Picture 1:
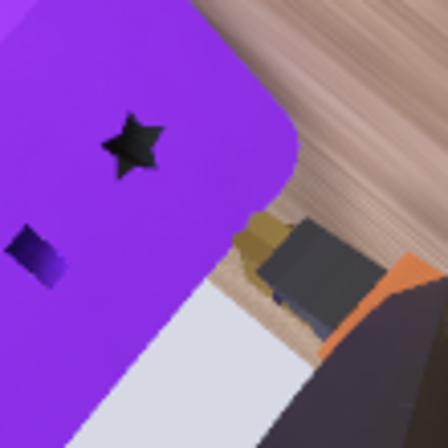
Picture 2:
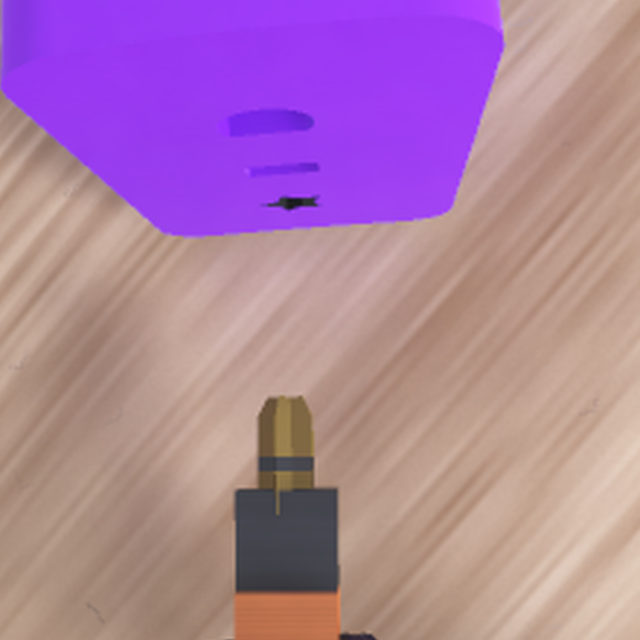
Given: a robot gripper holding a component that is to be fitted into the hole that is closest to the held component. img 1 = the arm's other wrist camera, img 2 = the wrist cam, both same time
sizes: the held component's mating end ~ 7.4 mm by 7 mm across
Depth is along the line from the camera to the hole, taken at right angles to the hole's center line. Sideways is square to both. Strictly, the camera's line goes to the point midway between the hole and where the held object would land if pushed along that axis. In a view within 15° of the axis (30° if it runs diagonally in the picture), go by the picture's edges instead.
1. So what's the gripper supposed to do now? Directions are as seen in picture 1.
Tilt the component's rear end 2° toward the top of the picture and 2° to the near side, pivoting on its tip. Move the component 1.5 mm toward the top of the picture and 2.3 mm to the near side. Then slide it straight in.
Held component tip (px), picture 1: [252, 236]
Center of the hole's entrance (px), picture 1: [133, 146]
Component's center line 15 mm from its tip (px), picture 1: [336, 296]
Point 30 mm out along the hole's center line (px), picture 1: [269, 229]
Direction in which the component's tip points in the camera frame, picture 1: [-0.64, -0.47, 0.61]
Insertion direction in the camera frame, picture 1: [-0.63, -0.42, 0.65]
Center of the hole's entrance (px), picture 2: [295, 203]
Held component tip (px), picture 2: [287, 397]
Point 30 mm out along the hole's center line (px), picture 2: [309, 433]
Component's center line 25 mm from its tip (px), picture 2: [289, 594]
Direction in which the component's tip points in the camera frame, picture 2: [-0.01, -1.00, -0.02]
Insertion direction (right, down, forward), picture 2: [-0.06, -1.00, -0.05]
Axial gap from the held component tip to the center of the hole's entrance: 25.2 mm
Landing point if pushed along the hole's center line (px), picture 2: [274, 202]
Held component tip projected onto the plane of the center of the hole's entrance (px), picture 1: [141, 166]
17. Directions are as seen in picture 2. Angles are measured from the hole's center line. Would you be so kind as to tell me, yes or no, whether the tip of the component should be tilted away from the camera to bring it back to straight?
No
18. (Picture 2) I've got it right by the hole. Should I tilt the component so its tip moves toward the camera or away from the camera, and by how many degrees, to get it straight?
Tip toward the camera, 2°
